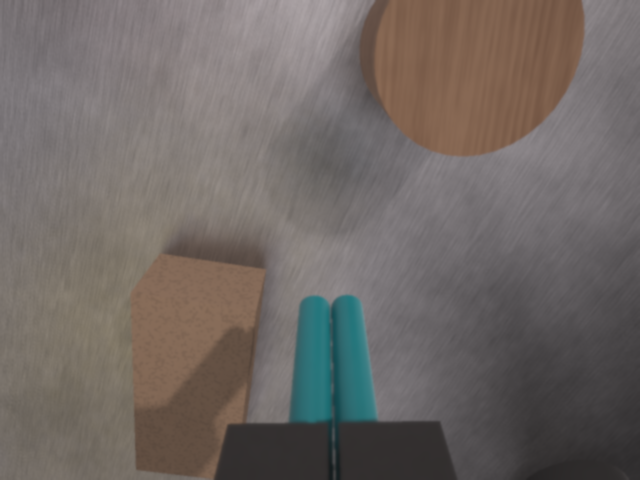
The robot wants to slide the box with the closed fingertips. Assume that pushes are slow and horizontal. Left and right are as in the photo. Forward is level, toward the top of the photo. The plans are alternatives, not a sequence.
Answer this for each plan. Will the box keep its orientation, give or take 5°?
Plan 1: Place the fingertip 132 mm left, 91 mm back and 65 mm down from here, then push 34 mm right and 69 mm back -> No
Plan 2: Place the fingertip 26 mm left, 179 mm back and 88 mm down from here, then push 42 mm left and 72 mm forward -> No
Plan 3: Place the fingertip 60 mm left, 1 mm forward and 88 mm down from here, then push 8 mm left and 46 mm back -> Yes
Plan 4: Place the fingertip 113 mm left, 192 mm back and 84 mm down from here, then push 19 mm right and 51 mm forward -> Yes
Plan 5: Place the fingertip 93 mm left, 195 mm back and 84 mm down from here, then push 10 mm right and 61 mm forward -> Yes
